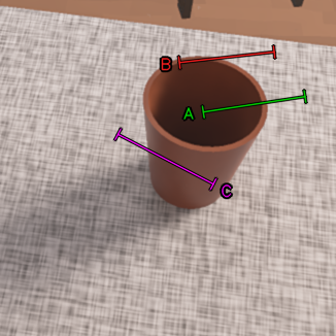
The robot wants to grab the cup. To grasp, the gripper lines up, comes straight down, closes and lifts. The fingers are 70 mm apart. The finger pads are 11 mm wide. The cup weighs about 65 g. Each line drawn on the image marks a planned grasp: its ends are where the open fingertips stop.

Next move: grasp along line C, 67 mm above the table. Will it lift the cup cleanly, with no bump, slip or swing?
No.
